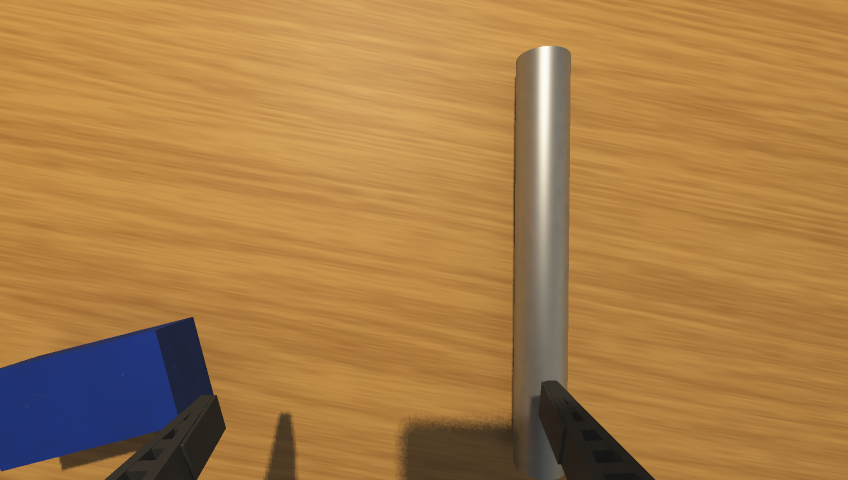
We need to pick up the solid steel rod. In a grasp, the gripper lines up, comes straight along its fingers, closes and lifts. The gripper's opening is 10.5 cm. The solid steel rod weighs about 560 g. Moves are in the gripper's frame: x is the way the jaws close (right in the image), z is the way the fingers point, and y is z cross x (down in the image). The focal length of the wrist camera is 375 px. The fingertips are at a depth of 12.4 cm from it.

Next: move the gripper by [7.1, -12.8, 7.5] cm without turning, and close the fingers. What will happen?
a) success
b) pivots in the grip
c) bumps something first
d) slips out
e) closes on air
e

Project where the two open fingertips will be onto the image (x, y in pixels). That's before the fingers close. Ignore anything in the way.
[420, 9] and [681, 2]

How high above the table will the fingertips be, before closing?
2.5 cm

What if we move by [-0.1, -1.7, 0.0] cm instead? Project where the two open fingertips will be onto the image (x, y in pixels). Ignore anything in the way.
[207, 369] and [541, 355]

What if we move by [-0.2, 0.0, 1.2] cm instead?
[230, 385] and [522, 373]

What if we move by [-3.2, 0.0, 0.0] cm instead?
[124, 415] and [444, 402]

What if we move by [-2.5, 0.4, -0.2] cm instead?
[143, 429] and [465, 415]

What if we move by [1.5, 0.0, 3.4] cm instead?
[297, 346] and [550, 336]

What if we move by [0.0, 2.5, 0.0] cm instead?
[237, 467] and [533, 453]
